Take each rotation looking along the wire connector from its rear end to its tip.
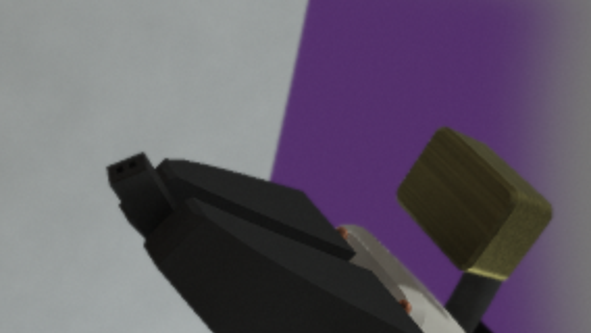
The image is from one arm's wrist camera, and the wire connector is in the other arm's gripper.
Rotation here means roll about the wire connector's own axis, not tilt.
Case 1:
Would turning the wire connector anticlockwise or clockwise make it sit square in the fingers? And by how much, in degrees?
Clockwise, 16°
